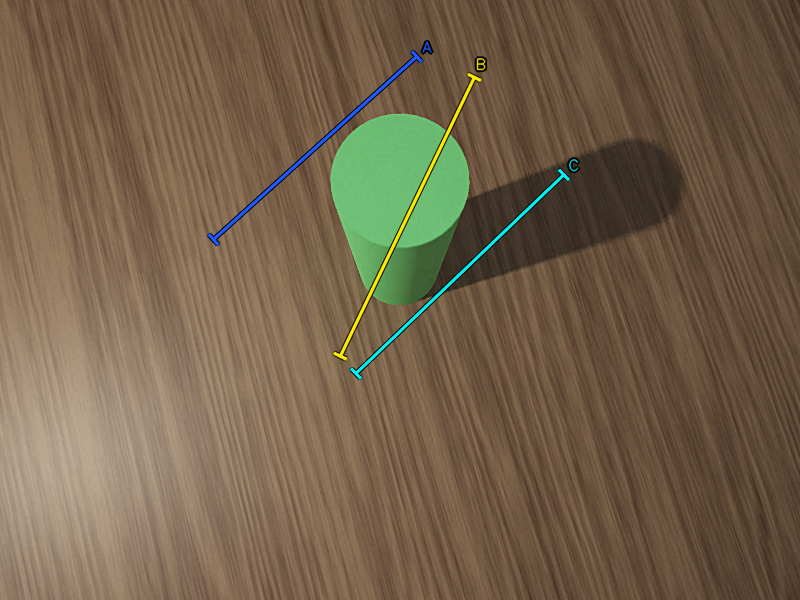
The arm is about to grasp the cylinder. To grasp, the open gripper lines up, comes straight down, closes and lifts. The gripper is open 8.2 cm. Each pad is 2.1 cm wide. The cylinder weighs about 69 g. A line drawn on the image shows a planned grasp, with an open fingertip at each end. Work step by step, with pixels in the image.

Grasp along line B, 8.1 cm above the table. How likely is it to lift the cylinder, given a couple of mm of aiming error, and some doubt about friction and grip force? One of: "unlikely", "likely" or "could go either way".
Open fingertips: (340, 356) and (474, 77)
Way in: clear.
The fingers overlap it by 2.2 cm from their tips.
Width at the pads: 3.0 cm
Once gripped, the pads press on it head-on.
Weight: about 69 g
Center of mass: (399, 234), 0.3 cm horizontally from the middle of where it's gripped
The pads can hold that.
Answer: likely
